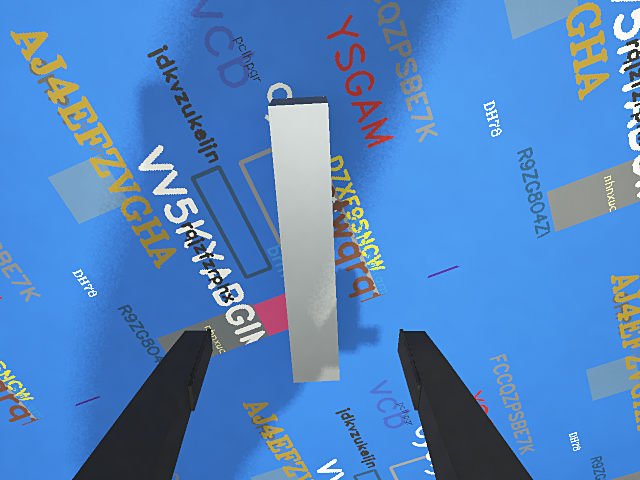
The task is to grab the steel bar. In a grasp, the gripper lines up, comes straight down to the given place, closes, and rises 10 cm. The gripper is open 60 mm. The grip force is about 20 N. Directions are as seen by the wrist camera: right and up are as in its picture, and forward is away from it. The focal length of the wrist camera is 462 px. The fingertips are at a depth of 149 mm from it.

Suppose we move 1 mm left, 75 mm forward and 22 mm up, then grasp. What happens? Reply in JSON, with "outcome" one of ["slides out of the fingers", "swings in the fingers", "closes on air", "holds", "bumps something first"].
{"outcome": "closes on air"}
